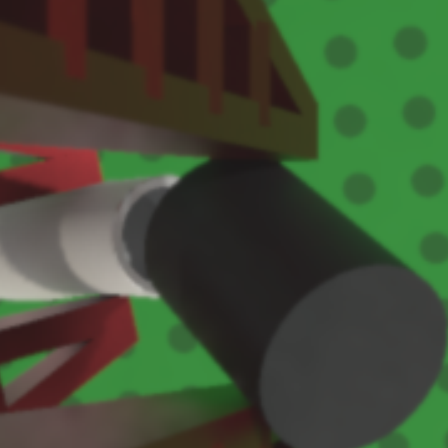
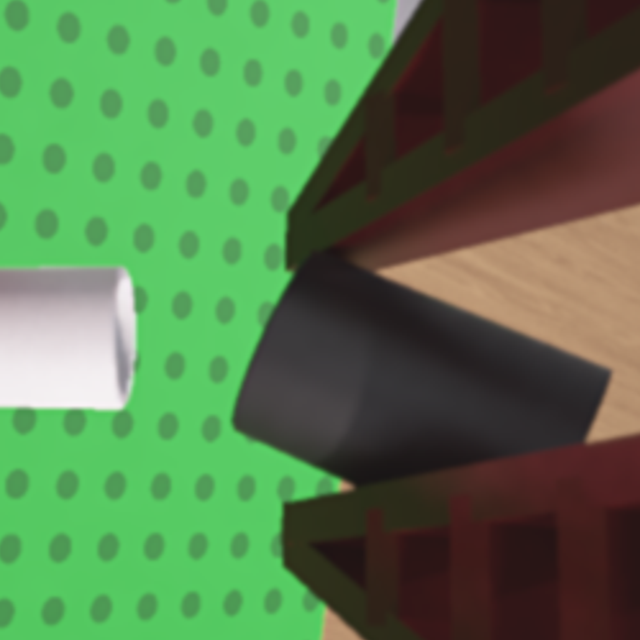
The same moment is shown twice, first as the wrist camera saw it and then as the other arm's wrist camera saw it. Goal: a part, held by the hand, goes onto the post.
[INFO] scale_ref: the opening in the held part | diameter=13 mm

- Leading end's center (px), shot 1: (227, 236)
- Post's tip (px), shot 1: (168, 236)
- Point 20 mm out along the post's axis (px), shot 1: (266, 235)
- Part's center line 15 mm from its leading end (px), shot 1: (305, 312)
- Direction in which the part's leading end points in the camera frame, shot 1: [-0.42, -0.41, 0.81]
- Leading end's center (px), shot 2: (273, 339)
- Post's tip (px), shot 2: (124, 337)
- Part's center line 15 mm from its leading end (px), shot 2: (455, 418)
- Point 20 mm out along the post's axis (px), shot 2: (378, 338)
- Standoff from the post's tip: 11.9 mm
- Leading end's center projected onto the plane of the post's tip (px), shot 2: (125, 338)
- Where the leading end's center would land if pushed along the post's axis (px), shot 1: (172, 236)
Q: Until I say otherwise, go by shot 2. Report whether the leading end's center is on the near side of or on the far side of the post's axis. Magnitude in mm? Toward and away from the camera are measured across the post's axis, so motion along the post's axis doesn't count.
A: 0.4 mm to the far side
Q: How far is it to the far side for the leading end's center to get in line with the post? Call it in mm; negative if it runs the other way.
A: -0.4
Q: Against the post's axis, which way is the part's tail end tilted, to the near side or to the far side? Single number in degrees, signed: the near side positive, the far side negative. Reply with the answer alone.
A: 5
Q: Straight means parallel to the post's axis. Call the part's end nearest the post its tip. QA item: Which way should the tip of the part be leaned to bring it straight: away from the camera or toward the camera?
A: The tip should be leaned 5° toward the camera.
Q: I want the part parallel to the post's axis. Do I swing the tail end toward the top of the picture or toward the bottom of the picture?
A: Up
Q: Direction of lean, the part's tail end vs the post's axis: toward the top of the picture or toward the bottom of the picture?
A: Down
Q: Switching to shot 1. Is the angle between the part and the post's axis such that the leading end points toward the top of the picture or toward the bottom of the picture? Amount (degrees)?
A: 24° up
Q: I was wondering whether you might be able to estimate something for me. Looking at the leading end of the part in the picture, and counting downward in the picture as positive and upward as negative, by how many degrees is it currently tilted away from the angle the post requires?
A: -24°
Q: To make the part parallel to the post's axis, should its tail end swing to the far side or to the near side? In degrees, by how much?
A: 0°
